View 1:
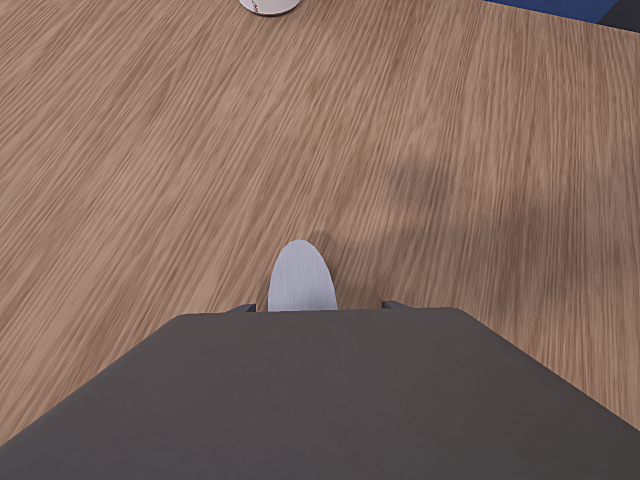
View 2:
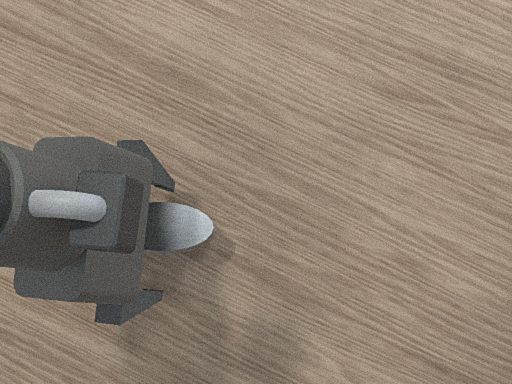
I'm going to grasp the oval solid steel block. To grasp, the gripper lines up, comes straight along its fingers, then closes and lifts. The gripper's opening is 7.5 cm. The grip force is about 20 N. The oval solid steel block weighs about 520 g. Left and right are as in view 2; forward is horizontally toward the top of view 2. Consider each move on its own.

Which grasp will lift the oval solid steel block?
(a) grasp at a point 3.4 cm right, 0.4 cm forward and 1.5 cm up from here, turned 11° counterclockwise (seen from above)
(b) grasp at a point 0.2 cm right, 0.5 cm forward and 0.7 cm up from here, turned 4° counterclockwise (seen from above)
(b)

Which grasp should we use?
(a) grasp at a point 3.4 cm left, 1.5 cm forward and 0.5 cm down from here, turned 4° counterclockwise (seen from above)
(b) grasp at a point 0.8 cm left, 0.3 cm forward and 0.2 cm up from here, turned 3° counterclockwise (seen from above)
(b)

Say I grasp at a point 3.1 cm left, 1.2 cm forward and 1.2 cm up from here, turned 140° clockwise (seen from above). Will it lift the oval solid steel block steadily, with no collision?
No
